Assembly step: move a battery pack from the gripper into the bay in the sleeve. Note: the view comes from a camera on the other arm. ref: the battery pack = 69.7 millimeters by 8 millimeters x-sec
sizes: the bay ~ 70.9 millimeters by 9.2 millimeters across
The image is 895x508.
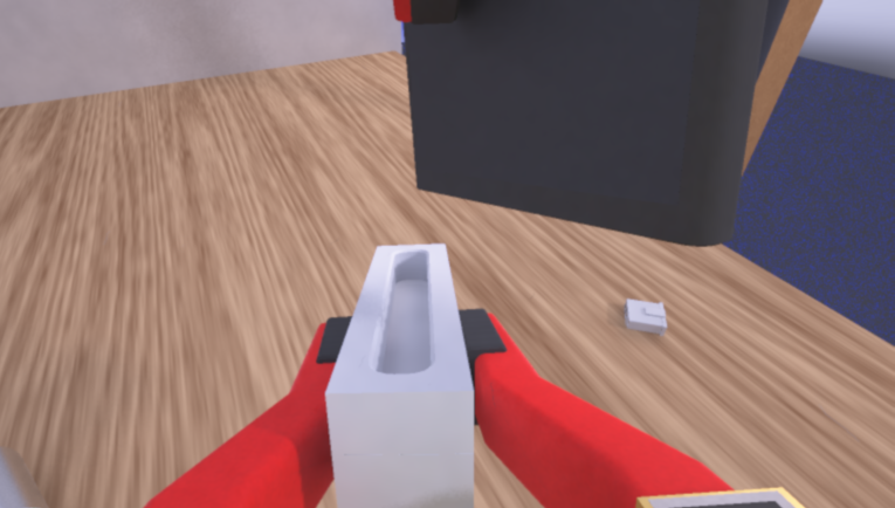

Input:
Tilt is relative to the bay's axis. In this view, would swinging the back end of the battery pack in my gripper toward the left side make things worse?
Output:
Yes
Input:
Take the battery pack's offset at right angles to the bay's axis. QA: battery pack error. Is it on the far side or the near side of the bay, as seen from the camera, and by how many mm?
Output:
Near side, 7.1 mm
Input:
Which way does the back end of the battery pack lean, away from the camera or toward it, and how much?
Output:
Toward the camera, 3.0 degrees.
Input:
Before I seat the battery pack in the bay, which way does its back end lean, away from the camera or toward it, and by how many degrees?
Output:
Toward the camera, by 3.0 degrees.
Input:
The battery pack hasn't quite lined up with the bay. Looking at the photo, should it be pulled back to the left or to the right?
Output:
It should be pulled back to the left.
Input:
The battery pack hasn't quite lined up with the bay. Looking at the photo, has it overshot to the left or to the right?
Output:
It has overshot to the right.
